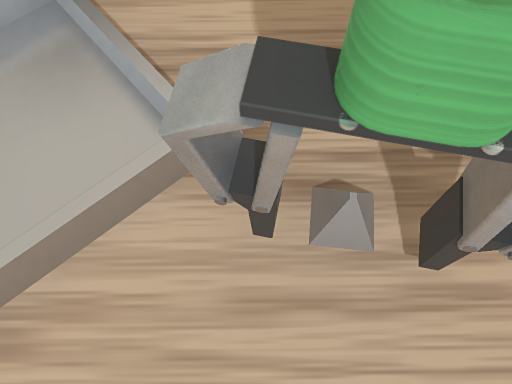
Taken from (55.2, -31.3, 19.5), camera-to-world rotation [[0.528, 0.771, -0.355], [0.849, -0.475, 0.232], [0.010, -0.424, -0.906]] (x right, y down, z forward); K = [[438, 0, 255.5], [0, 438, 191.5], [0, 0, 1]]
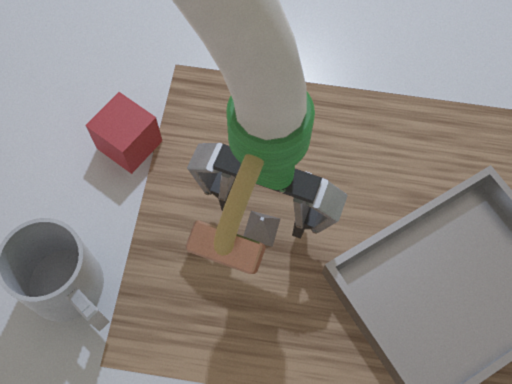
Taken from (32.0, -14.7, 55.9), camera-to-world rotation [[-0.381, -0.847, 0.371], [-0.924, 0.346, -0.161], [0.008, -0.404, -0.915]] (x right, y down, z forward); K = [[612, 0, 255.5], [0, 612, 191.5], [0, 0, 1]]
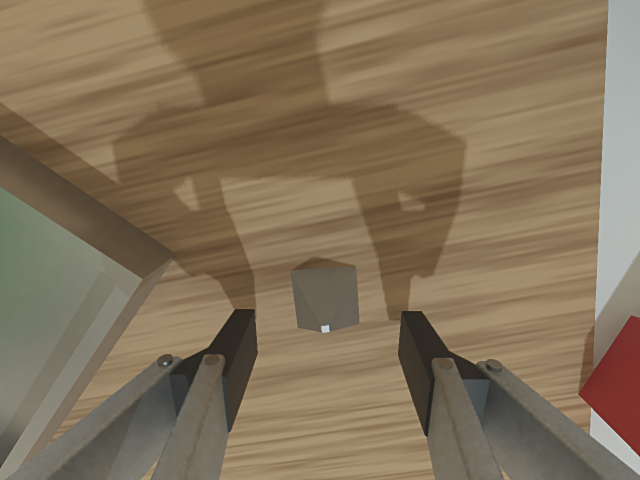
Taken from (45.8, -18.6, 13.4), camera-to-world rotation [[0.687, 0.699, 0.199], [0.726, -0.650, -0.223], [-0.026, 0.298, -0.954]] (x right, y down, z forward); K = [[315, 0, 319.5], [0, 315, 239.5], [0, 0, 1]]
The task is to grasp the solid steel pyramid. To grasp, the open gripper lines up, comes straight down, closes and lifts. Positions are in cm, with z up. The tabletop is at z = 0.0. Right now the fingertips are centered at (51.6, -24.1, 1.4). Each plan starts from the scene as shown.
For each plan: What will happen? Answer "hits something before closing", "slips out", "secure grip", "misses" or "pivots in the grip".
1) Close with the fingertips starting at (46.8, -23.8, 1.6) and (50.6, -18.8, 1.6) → misses
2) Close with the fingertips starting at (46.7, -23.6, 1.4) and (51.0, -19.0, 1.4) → misses
